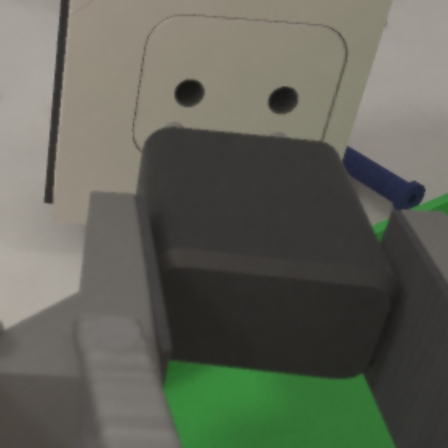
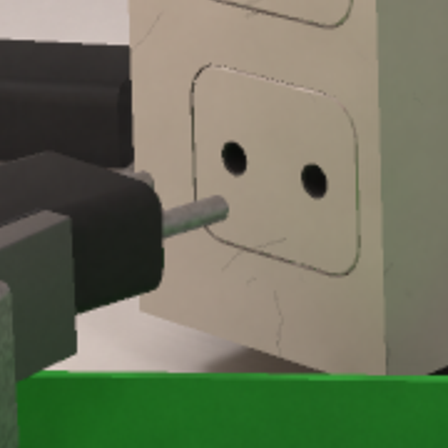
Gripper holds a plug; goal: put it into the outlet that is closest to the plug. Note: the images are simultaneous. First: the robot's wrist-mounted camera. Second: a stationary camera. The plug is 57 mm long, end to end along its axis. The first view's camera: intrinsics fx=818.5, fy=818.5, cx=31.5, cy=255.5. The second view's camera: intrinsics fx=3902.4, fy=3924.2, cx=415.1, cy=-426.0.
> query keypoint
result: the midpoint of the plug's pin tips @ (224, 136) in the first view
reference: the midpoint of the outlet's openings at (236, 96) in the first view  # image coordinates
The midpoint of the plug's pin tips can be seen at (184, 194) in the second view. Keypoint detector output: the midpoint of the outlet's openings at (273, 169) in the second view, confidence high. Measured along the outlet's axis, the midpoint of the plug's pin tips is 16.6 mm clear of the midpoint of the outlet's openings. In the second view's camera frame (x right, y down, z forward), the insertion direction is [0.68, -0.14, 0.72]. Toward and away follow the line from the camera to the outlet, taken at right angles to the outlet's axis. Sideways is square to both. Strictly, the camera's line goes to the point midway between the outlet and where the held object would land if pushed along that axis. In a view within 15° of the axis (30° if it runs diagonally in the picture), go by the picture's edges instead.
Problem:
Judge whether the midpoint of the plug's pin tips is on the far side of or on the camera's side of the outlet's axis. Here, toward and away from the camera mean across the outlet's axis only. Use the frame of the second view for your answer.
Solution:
far side
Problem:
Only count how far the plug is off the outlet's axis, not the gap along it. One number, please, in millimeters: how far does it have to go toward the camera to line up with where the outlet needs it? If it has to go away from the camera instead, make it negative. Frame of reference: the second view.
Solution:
+5 mm
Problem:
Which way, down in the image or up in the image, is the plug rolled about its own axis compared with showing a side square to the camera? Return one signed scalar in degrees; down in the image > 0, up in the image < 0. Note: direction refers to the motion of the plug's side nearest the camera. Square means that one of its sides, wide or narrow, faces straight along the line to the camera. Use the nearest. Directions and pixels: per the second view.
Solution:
22.7
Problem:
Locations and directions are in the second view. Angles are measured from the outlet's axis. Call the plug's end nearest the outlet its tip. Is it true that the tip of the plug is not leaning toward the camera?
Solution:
No
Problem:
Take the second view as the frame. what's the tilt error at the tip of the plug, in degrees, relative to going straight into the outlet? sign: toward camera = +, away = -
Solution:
+2.7°
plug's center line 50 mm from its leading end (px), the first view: (258, 294)
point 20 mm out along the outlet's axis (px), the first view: (253, 142)
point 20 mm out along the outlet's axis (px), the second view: (189, 200)
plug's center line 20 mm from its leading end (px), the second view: (91, 222)
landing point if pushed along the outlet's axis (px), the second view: (254, 169)
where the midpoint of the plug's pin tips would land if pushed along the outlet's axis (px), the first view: (212, 99)
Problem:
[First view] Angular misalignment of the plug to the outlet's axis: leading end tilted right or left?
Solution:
right
